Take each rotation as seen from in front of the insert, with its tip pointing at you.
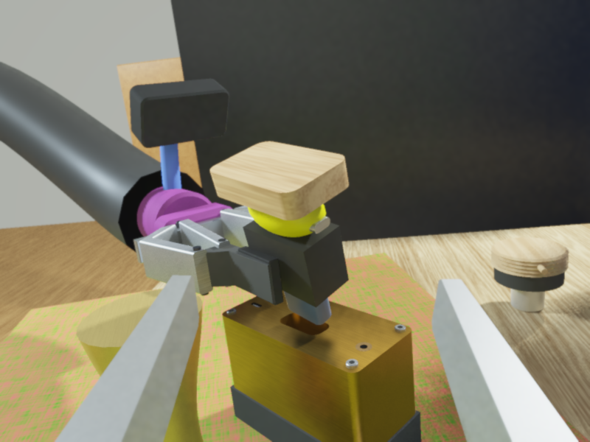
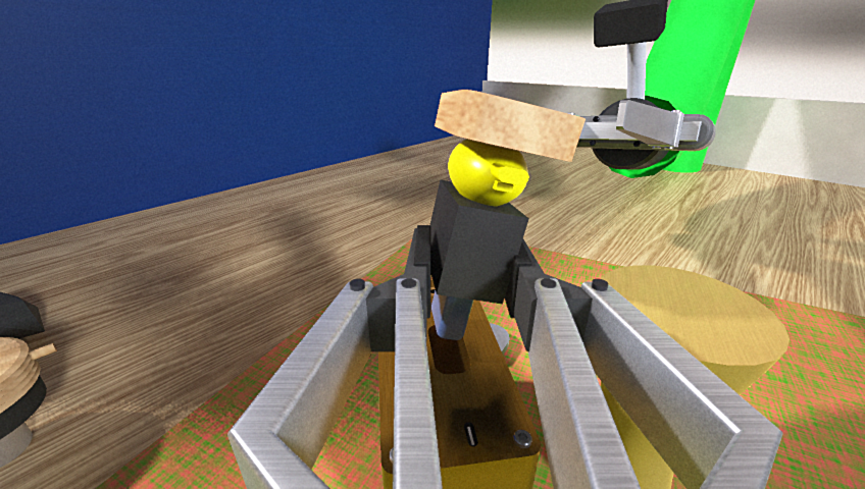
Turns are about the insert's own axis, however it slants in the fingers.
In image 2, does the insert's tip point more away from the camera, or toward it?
away
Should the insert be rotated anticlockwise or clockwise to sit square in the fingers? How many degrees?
anticlockwise, 7°
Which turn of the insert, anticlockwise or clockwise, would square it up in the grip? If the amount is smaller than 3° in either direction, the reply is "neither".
anticlockwise
